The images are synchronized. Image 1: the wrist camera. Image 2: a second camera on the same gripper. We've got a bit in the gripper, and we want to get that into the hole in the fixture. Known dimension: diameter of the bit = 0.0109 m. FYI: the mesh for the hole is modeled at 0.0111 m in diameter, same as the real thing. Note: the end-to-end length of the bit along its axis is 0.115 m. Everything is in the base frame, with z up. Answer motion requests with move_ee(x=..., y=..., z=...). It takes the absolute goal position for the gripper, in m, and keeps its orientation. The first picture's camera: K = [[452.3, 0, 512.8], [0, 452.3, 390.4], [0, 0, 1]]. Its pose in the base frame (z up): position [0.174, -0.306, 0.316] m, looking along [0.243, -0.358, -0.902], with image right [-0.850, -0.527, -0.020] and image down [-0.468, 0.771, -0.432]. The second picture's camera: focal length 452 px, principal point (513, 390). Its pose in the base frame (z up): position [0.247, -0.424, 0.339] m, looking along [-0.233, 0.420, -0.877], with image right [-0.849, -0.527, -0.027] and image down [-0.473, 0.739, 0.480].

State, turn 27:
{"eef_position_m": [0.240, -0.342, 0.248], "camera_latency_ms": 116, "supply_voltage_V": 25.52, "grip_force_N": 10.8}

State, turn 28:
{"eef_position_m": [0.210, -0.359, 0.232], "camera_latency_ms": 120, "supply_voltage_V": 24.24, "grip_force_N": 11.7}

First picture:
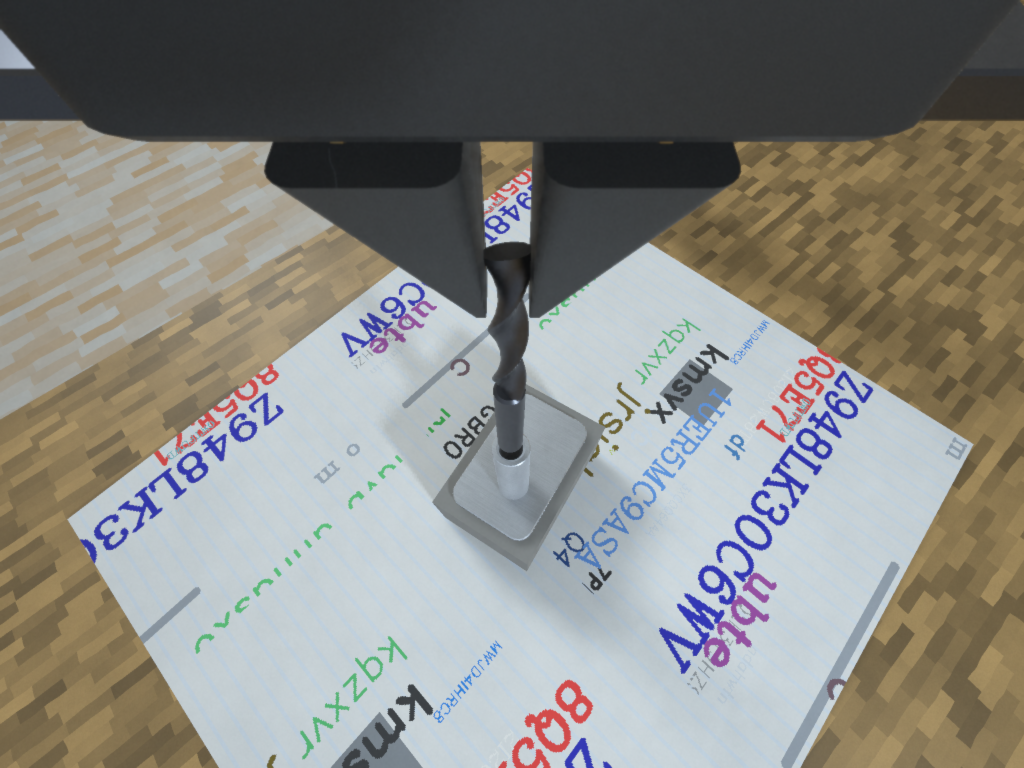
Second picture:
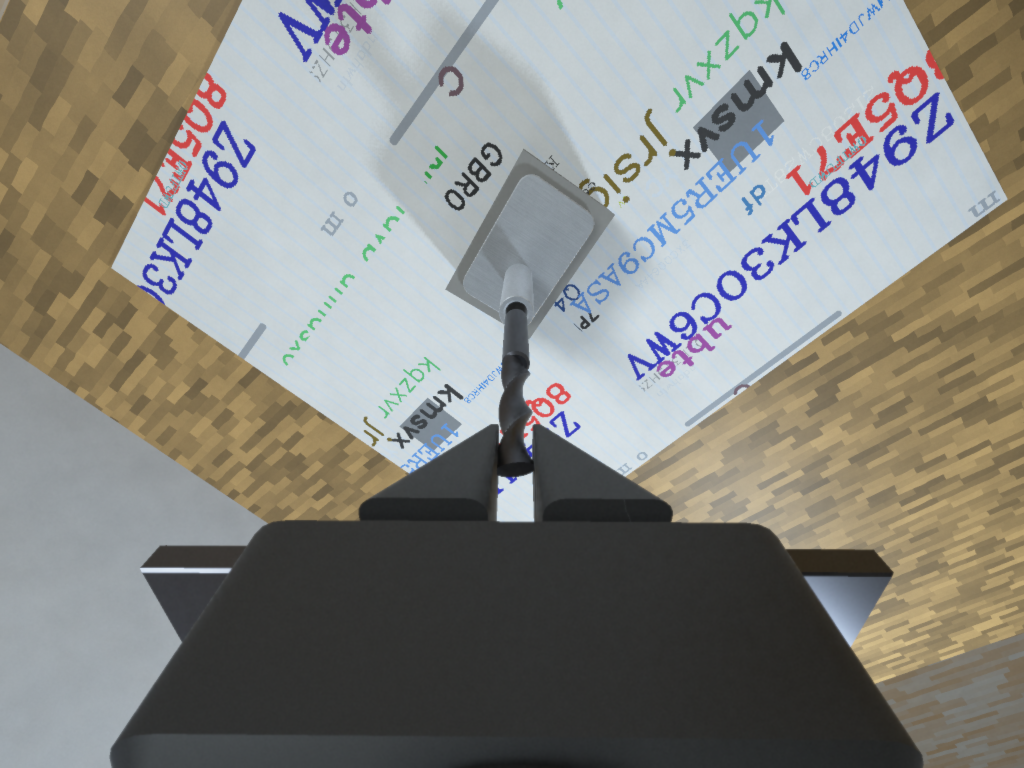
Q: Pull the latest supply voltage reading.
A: 24.24 V
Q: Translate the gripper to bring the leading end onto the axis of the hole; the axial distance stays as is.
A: move_ee(x=0.210, y=-0.359, z=0.232)
